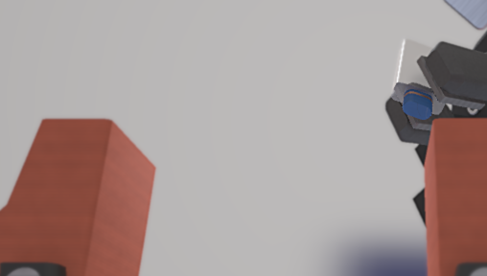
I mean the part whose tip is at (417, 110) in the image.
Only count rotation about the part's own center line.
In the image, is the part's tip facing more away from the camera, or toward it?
toward
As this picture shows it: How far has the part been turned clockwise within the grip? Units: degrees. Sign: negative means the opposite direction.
-16
